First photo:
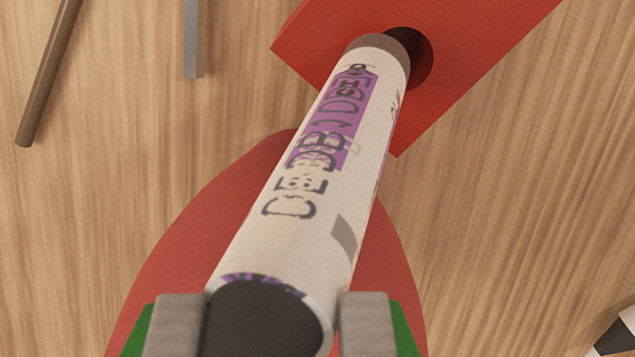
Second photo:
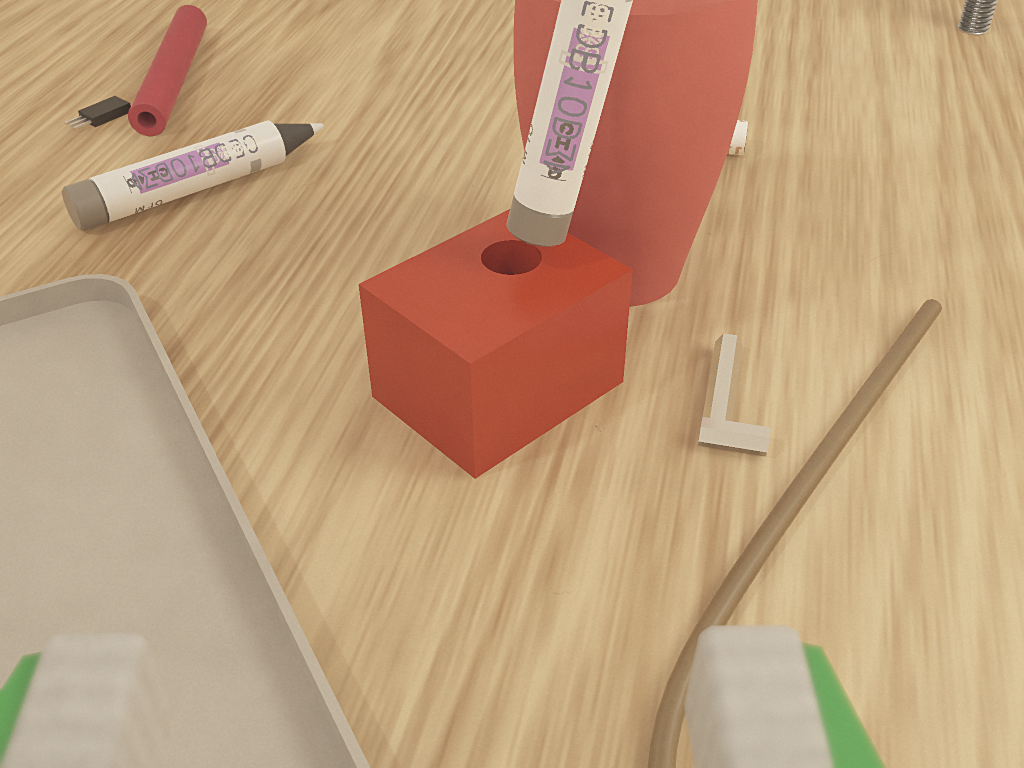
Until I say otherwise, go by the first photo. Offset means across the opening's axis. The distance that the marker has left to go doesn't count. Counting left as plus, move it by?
-7 mm
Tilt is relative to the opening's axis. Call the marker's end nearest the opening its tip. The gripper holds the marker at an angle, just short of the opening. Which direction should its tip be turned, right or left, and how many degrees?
Left, 12 degrees
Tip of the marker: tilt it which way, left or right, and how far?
12° to the left
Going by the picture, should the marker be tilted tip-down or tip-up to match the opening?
tip-down
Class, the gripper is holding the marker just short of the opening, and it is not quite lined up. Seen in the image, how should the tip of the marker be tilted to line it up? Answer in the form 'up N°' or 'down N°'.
down 8°
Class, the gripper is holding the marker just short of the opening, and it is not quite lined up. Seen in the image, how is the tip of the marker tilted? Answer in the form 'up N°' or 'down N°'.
up 8°
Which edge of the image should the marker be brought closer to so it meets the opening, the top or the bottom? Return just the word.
bottom
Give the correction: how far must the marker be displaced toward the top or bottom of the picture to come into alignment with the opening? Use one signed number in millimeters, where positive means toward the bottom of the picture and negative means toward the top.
+1 mm
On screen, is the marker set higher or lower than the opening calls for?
higher
